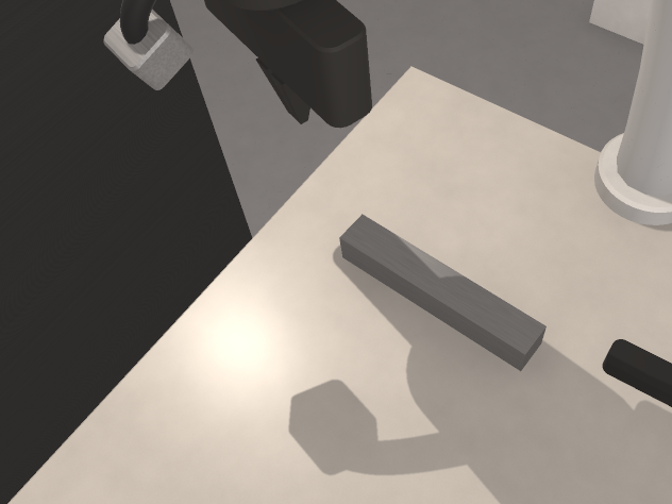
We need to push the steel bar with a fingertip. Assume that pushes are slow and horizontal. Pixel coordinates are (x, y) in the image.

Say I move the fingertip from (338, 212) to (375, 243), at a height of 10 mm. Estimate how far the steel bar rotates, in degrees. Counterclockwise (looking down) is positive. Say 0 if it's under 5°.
0
